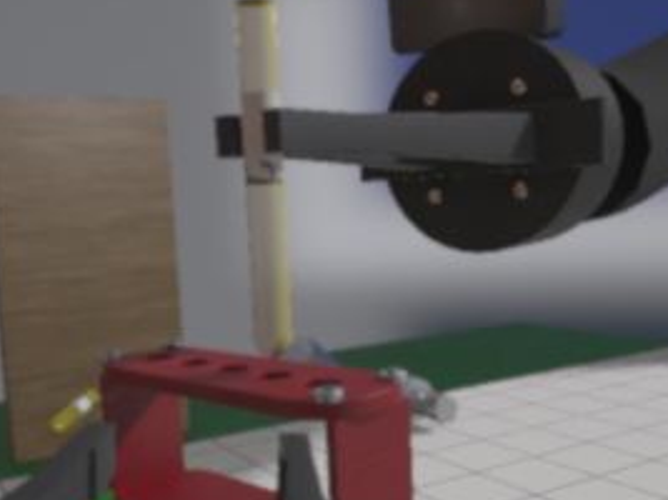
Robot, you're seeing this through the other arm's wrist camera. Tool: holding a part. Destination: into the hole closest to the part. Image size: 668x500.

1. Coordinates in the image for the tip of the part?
(273, 357)
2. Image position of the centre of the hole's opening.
(272, 375)
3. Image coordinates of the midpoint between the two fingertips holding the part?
(247, 133)
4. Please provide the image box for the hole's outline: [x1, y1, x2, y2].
[252, 371, 292, 379]
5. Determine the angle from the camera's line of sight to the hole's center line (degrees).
79°
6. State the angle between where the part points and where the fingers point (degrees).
89°
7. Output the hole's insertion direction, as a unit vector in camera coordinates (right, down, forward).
[0.05, 0.99, 0.12]
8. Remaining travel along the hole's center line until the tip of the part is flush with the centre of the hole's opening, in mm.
4.1 mm
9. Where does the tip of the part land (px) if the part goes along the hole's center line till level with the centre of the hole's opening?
(274, 373)
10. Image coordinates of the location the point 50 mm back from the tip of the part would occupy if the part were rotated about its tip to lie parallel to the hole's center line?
(262, 156)
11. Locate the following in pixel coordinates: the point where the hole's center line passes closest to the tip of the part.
(271, 359)
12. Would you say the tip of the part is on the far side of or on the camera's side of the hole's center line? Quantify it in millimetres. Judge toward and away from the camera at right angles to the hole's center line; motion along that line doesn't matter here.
Hard to tell from this view: somewhere between 6.0 mm to the camera's side and 8.0 mm to the far side. I'd look again from closer, or from another side.
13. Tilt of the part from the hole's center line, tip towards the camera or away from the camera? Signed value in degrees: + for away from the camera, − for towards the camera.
0
